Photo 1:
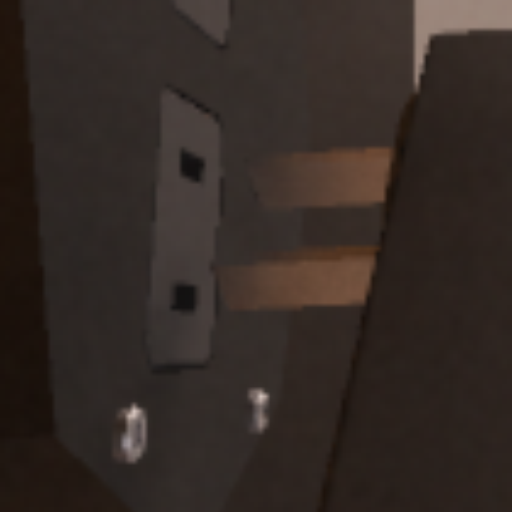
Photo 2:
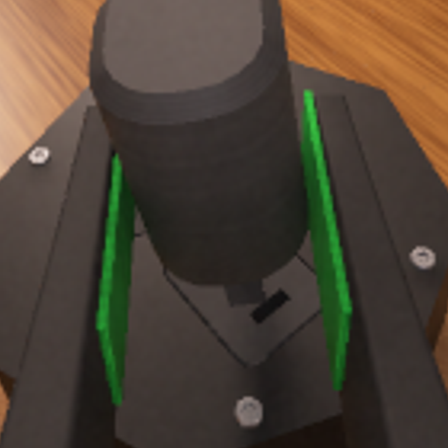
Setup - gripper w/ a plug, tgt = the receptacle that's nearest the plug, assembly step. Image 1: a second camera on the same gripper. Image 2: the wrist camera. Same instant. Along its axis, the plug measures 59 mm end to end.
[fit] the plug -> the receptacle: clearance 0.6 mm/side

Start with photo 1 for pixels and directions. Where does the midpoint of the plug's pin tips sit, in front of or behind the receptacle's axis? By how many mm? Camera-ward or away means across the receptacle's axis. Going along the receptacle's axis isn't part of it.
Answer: 0.0 mm

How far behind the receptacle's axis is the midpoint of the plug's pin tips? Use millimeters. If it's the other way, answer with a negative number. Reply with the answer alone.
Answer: 0.0

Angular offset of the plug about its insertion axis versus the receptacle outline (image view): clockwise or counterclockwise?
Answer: clockwise

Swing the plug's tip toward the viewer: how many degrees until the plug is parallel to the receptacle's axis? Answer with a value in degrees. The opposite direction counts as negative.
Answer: 6

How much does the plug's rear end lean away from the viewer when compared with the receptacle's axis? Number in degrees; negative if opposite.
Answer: -6

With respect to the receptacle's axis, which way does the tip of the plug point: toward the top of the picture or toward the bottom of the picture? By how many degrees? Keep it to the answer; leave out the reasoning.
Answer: Down, 1°
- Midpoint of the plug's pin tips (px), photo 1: (235,231)
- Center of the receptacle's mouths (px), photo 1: (188,231)
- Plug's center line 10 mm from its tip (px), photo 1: (333,225)
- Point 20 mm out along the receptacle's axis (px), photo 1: (389,222)
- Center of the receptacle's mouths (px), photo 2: (246,281)
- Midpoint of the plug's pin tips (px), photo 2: (246,266)
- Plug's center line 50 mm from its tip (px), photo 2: (196,70)
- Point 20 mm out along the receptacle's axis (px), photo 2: (240,211)
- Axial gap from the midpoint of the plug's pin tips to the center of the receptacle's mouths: 4.7 mm
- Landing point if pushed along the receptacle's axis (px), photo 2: (247,282)
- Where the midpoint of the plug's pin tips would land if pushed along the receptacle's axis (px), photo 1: (188,233)

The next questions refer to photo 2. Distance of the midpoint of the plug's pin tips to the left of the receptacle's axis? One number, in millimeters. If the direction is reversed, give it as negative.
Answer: -0.1

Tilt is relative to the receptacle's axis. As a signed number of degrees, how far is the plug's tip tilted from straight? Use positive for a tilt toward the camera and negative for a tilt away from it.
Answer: -3°

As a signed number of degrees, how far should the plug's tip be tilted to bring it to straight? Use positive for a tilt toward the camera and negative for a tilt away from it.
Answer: +3°
